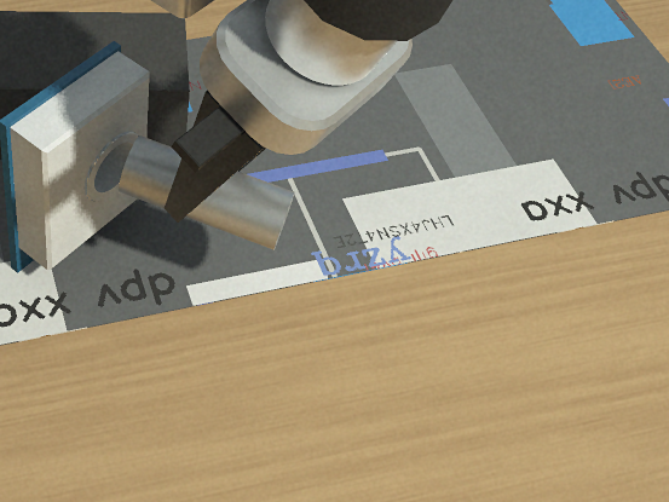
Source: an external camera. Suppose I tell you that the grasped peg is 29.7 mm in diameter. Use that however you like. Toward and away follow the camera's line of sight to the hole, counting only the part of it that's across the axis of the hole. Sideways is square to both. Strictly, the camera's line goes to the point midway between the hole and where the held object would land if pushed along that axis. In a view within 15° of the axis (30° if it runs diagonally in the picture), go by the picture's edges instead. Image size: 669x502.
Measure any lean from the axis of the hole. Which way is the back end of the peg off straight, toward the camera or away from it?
Away from the camera, by 17°.
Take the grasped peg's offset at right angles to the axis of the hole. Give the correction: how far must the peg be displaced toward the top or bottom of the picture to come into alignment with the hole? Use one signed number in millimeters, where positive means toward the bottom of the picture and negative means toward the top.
+6 mm
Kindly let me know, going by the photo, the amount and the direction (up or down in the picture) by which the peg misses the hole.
Up, 6 mm
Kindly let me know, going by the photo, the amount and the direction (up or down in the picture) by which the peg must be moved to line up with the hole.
Down, 6 mm
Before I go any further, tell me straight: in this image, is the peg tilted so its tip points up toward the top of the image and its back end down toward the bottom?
No
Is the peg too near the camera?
Yes
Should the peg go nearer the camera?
No
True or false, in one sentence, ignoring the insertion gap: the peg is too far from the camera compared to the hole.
False, it is not too far from the camera.
